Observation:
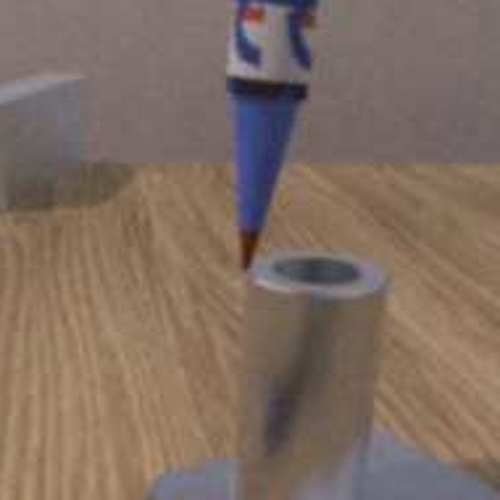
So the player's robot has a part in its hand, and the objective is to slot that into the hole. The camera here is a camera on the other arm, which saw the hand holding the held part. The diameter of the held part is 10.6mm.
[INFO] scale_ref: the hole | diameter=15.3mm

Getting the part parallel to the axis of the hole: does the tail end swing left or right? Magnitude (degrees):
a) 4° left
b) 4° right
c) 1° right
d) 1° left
a

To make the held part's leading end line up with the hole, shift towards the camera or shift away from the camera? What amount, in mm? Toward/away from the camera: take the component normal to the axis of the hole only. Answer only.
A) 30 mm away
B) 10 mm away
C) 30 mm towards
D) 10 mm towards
A

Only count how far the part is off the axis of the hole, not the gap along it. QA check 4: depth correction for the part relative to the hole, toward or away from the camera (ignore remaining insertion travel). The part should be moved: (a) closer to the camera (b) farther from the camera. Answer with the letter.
b

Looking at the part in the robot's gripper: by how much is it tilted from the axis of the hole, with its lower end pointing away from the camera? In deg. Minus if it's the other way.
-4

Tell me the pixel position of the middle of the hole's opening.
(318, 270)

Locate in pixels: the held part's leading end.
(245, 270)

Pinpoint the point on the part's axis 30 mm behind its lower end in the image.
(272, 41)

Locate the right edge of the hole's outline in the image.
(364, 273)

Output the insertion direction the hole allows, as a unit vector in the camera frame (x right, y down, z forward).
[-0.02, 0.98, 0.19]

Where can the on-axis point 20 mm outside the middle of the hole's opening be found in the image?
(326, 150)

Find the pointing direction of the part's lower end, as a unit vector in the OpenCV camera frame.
[-0.10, 0.99, 0.14]

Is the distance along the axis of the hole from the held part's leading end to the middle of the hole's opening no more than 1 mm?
no

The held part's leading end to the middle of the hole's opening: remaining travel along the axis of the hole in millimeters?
9 mm

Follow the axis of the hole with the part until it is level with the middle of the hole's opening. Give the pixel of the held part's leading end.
(241, 332)

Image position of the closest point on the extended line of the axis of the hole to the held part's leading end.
(322, 219)
